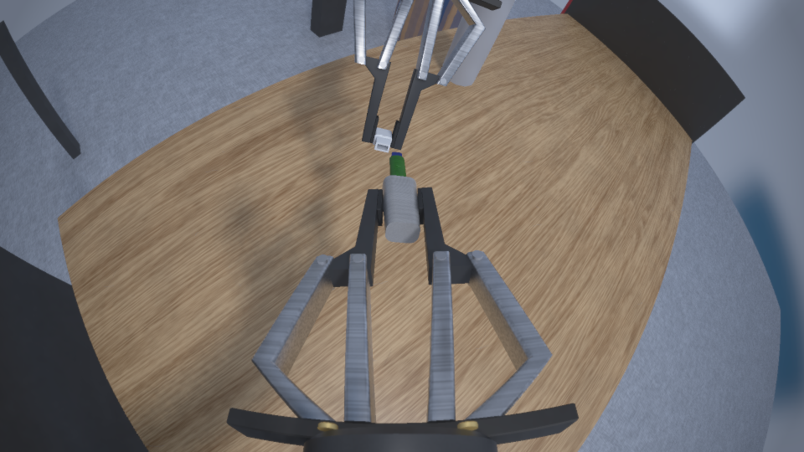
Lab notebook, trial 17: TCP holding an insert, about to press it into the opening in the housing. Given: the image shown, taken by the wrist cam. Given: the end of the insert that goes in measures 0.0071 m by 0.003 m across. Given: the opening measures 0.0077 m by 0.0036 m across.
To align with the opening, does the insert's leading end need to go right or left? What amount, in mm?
Left, 9.7 mm
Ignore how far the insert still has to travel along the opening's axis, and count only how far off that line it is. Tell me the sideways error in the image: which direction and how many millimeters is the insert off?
Right, 9.7 mm
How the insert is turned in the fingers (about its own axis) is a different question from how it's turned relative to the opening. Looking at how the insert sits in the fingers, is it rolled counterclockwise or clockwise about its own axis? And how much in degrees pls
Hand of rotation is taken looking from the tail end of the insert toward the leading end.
Clockwise, 11.5 degrees
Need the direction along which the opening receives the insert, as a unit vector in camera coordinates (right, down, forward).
[-0.05, -0.64, 0.77]
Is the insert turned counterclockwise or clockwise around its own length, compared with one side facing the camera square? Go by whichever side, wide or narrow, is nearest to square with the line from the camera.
Clockwise
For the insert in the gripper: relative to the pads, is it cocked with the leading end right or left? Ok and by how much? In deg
Left, 2.6 degrees
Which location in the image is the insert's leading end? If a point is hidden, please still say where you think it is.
(396, 153)
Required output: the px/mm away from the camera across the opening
1.3
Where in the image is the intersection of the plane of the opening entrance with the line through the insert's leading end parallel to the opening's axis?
(396, 153)
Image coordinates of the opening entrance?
(382, 147)
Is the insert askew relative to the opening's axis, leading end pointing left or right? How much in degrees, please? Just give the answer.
0.0 degrees
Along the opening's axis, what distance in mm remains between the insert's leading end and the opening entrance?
0.1 mm
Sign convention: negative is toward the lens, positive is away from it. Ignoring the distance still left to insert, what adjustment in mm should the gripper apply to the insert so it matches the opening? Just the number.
-5.0
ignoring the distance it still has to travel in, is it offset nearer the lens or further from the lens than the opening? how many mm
further from the lens, 5.0 mm
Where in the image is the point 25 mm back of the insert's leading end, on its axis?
(397, 170)
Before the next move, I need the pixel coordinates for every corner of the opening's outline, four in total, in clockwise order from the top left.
(377, 143), (388, 146), (387, 150), (376, 148)
